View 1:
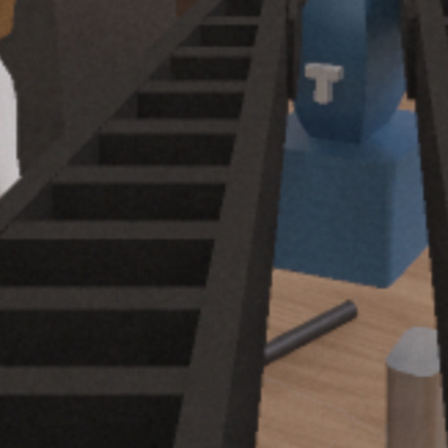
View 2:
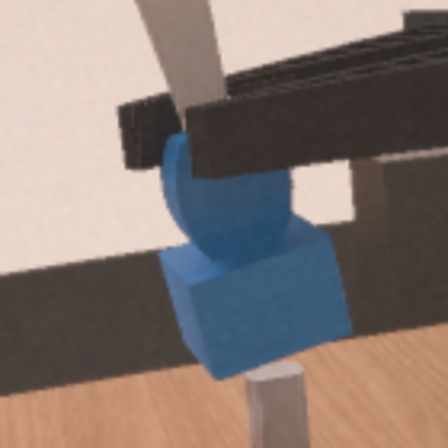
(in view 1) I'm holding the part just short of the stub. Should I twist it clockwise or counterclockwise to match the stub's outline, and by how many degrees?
Clockwise, 3 degrees.

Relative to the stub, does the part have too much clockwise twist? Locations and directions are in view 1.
No.

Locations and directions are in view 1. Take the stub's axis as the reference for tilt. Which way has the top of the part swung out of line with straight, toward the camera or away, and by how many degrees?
Away from the camera, 9°

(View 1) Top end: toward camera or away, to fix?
toward

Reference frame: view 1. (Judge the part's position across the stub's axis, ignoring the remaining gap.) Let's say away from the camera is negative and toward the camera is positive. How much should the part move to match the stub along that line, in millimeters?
+7.3 mm

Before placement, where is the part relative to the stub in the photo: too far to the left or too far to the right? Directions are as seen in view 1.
It's too far to the left.

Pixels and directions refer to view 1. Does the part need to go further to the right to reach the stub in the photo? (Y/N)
Y

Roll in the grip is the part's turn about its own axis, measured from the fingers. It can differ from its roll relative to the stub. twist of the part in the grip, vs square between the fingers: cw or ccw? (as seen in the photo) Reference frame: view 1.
cw
